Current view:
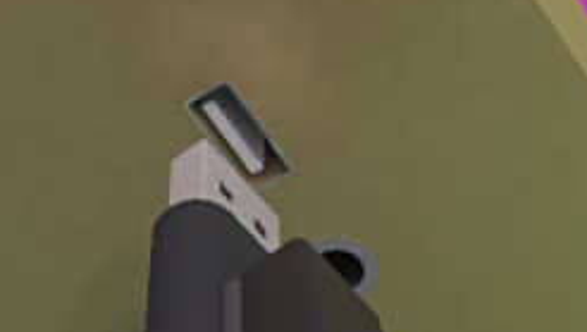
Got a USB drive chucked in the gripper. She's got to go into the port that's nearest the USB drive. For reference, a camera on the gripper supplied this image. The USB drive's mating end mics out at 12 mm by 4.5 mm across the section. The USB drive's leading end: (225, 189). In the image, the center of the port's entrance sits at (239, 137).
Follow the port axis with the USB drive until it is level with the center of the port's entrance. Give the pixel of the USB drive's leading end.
(229, 145)

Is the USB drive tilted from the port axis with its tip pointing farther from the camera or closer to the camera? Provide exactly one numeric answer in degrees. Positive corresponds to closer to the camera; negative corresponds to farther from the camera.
-1.0

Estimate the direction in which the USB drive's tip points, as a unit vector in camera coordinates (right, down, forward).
[0.07, -0.35, 0.94]

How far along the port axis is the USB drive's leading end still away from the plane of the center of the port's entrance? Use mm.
7.9 mm

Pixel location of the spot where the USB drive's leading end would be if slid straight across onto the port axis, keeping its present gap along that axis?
(235, 181)

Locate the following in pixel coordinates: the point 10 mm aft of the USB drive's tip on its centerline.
(224, 249)

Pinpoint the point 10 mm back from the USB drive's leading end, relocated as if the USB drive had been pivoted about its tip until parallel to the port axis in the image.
(219, 250)

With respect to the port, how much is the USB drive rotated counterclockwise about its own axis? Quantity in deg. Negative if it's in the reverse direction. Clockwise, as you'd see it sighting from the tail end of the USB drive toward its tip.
+5.8

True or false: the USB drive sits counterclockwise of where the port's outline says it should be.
True.

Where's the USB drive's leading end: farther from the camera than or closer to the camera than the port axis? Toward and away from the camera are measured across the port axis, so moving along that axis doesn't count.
farther

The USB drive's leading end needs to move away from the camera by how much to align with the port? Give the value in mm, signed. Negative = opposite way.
-1.1

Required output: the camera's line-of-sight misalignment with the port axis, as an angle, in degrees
33.1

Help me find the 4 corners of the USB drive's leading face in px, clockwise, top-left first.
(170, 160), (204, 136), (279, 217), (245, 240)

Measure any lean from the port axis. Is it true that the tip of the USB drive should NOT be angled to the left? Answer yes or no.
yes
